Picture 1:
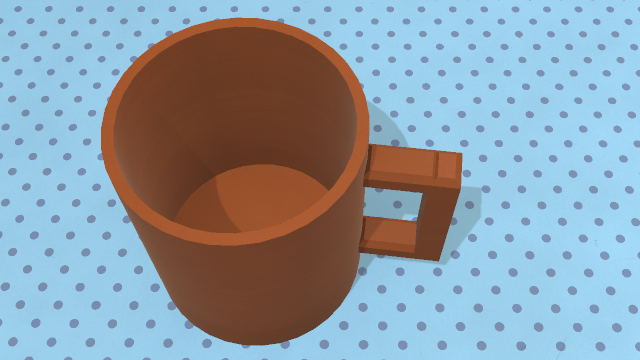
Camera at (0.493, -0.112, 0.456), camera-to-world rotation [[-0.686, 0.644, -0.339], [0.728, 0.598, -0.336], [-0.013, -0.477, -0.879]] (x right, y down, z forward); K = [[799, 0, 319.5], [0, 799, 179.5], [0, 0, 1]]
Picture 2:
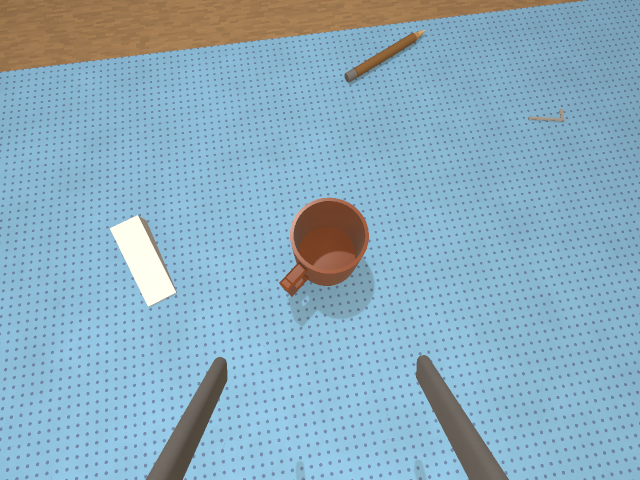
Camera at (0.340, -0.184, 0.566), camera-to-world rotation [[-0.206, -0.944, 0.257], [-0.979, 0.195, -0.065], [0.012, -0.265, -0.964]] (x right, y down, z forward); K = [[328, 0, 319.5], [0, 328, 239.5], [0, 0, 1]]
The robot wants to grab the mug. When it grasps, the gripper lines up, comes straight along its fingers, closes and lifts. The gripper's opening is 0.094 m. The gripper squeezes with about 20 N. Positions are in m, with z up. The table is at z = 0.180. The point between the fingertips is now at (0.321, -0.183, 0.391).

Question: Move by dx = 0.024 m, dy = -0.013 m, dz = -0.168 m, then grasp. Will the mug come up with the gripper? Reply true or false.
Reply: false

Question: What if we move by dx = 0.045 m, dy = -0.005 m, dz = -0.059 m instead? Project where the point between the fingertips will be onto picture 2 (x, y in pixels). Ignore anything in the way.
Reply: (314, 291)

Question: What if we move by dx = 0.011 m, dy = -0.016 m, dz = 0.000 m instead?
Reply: (348, 339)

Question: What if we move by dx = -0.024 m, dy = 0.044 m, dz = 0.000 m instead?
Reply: (242, 440)

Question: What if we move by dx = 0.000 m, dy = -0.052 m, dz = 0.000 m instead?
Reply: (421, 345)

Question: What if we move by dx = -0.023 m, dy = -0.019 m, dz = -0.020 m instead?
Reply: (364, 400)

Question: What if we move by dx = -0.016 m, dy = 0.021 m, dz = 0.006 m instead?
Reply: (286, 414)

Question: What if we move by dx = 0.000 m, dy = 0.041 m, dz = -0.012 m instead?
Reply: (245, 382)
